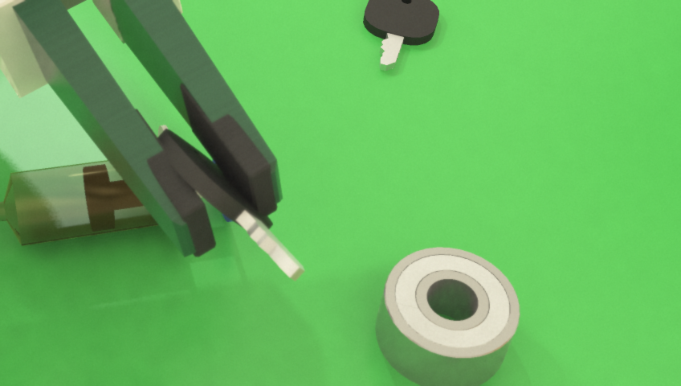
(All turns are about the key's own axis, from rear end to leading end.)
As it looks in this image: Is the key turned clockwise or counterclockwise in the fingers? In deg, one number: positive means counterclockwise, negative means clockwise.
24
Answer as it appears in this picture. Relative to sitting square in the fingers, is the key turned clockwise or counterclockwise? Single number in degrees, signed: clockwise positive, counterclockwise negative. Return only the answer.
-24
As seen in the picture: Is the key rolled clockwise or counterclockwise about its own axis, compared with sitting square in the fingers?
counterclockwise
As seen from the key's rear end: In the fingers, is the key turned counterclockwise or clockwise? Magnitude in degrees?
clockwise, 24°
